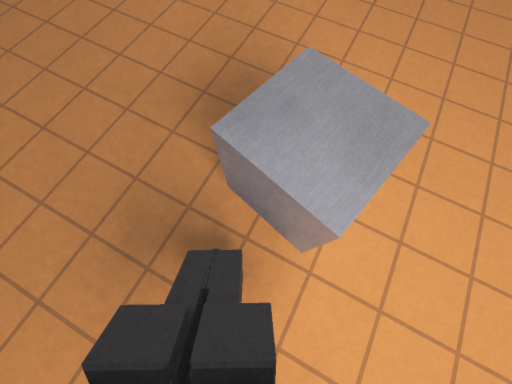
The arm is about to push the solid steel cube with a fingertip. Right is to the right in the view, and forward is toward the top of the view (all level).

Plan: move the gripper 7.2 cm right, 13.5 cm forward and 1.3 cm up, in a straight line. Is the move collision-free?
No.

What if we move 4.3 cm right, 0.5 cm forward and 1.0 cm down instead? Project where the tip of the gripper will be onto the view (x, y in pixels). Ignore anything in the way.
(296, 254)
